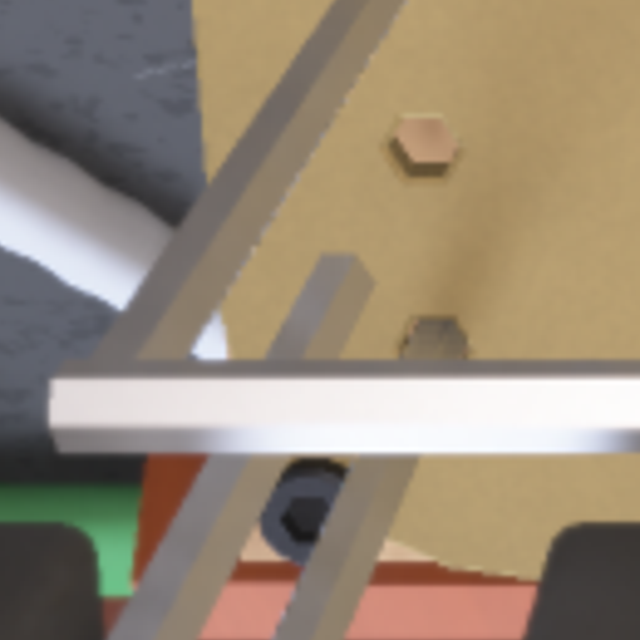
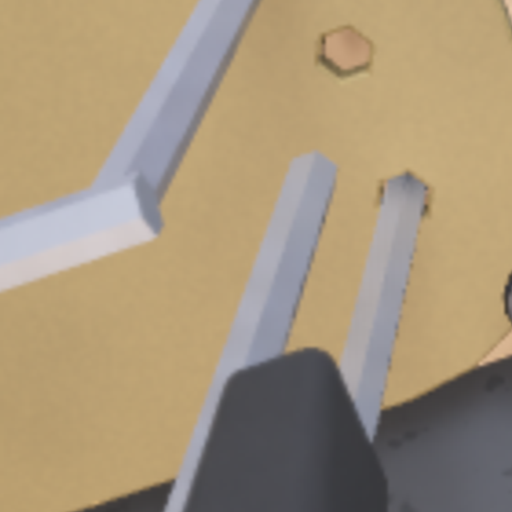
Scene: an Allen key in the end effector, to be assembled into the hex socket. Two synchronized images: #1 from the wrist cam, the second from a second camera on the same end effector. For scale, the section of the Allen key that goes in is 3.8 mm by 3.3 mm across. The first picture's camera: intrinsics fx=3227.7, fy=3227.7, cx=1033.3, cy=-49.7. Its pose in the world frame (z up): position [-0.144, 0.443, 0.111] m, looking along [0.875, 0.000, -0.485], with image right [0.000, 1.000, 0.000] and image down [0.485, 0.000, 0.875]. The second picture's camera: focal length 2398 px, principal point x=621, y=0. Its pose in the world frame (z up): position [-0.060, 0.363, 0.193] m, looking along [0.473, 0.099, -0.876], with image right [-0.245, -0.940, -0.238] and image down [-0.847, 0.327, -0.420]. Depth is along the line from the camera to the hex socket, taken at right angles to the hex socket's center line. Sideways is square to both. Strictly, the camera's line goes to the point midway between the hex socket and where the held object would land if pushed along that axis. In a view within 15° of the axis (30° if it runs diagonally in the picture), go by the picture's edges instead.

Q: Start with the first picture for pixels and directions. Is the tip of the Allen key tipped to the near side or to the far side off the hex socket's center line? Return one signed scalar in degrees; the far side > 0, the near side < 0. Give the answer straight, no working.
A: 1.2
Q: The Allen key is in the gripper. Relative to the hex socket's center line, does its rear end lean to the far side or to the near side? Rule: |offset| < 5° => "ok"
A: ok
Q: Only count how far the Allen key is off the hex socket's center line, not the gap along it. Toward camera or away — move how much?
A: 1 mm away from the camera.
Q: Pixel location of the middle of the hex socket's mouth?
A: x=422, y=149
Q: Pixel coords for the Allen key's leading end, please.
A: x=341, y=281
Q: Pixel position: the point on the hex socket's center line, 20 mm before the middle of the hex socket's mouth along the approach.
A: x=356, y=275
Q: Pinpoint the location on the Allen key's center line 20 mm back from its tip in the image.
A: x=260, y=435
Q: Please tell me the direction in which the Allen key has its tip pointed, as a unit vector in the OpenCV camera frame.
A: [-0.01, -0.27, 0.96]
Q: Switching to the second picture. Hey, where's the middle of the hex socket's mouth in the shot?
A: x=344, y=55
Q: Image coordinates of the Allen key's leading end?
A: x=313, y=173
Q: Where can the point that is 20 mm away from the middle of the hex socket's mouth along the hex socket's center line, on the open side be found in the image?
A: x=314, y=140
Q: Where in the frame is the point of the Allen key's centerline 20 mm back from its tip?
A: x=274, y=291
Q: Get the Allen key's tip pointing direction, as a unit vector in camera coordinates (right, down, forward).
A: [0.00, -0.31, 0.95]
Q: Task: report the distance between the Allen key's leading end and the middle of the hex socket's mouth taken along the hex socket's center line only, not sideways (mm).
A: 24
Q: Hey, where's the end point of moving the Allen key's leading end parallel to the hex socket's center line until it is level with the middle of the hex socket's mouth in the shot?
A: x=349, y=68
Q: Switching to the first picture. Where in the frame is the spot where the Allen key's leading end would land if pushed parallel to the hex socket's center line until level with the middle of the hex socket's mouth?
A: x=421, y=130
